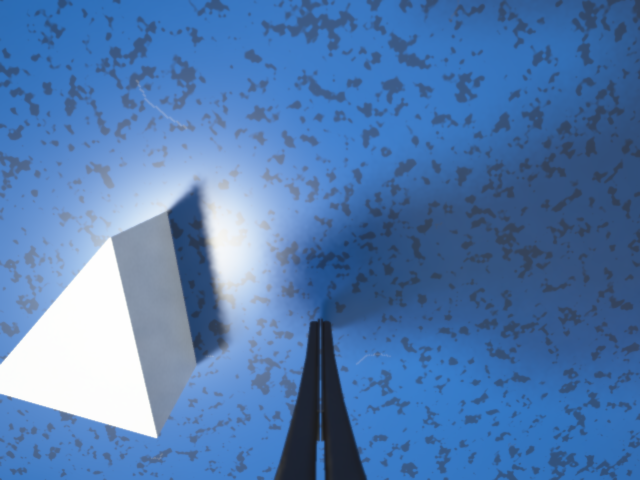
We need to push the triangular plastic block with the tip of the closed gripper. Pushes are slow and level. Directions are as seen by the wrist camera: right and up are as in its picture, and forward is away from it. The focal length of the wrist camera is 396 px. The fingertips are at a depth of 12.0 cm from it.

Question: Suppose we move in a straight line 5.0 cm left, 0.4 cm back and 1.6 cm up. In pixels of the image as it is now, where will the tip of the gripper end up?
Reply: (149, 279)

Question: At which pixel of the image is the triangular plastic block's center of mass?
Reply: (117, 327)

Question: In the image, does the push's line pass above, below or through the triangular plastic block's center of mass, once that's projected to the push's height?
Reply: Above it

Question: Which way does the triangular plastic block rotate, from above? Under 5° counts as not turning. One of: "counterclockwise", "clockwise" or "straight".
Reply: counterclockwise

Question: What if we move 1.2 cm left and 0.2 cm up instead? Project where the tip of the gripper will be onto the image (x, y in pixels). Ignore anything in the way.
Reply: (279, 323)

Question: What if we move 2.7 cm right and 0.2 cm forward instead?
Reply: (406, 328)

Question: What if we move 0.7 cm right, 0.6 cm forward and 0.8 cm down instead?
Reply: (342, 351)

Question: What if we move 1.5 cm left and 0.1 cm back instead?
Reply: (272, 331)
